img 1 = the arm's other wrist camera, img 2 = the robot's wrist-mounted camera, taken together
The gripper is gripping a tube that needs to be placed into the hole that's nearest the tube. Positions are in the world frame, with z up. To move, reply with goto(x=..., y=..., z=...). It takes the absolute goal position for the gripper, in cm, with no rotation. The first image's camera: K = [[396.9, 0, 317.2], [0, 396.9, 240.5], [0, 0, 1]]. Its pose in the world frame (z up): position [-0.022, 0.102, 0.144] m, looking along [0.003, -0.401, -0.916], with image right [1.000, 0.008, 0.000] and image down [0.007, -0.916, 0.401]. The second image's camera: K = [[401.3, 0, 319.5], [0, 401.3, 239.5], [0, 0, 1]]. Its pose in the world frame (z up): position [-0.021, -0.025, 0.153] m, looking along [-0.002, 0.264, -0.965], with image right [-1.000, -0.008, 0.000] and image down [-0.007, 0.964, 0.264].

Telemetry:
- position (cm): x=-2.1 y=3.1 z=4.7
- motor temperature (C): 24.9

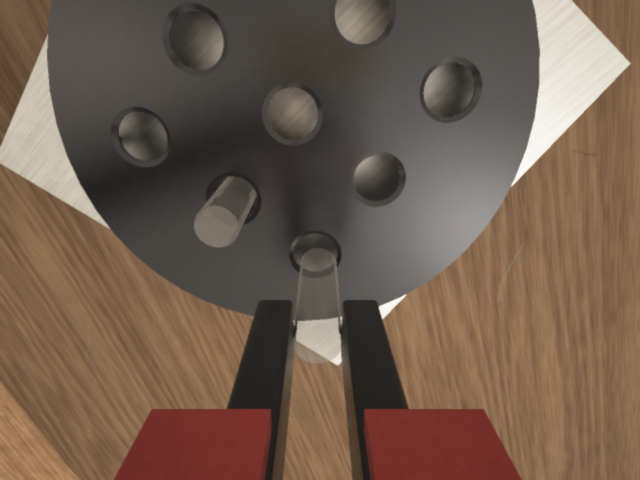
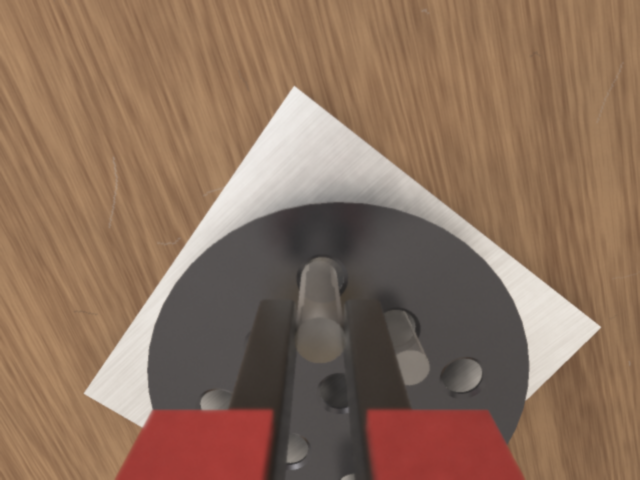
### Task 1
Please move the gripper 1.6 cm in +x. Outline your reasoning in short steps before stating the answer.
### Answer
Now at x=-2.1 y=3.1 z=4.7
Move by x=1.6 y=0.0 z=0.0
x: -2.1 + 1.6 = -0.5
y: 3.1 + 0.0 = 3.1
z: 4.7 + 0.0 = 4.7
=> goto(x=-0.5, y=3.1, z=4.7)
